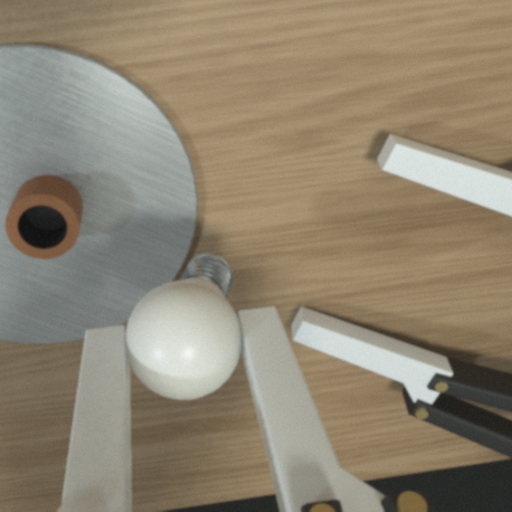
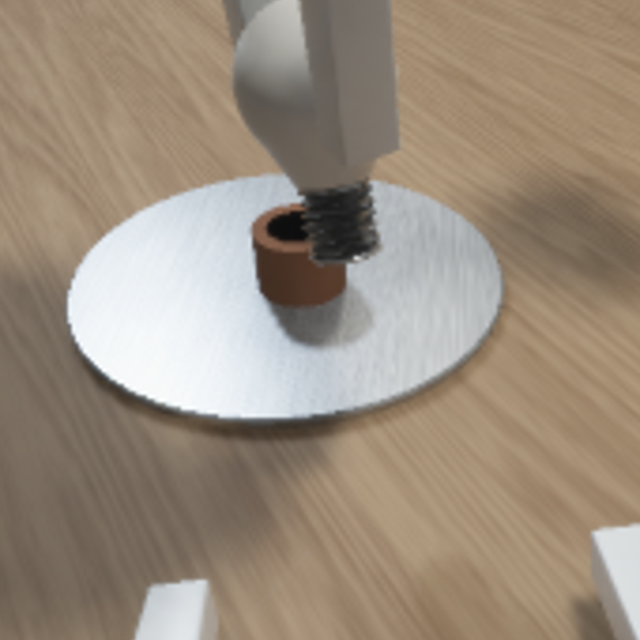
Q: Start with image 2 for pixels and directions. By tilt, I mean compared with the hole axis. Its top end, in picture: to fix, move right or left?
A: right
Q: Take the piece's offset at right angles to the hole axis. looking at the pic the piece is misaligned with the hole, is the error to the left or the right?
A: to the right
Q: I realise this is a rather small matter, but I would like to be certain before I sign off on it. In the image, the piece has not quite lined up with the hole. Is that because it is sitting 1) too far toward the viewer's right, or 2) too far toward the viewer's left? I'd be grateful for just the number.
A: 1
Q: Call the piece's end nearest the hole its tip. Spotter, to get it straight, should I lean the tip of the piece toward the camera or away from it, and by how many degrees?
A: Away from the camera, 18°
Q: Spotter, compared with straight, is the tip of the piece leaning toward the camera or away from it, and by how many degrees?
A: Toward the camera, 18°
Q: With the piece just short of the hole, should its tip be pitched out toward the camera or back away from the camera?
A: Back away from the camera
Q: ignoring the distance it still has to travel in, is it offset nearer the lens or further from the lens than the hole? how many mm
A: nearer the lens, 50.0 mm
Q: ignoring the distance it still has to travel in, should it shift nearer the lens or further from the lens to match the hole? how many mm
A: further from the lens, 50.0 mm
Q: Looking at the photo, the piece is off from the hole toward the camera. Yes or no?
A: Yes
